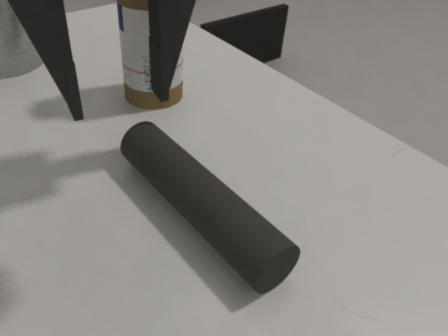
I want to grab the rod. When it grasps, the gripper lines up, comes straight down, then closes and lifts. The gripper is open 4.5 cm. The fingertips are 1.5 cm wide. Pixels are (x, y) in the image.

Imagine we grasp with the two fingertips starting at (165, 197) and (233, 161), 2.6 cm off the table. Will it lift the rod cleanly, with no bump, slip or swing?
No
